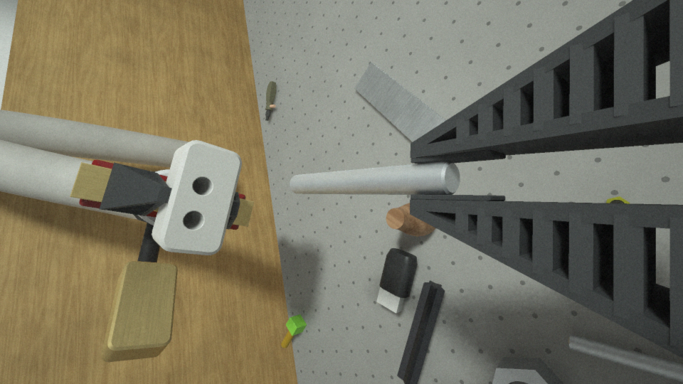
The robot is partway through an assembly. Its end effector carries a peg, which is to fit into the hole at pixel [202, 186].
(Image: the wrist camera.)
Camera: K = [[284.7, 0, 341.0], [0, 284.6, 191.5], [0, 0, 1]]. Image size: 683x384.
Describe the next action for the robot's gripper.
Shift the peg 2 mm toward the top of the picture and 25 mm toward the viewer. Then guide it straight in.
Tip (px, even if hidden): (297, 184)
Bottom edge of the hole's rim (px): (203, 195)
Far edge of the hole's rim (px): (212, 185)
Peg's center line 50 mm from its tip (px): (378, 181)
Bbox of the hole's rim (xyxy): [192, 177, 212, 195]
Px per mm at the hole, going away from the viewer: 1.9
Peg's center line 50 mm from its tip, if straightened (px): (378, 181)
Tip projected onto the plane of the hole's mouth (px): (246, 186)
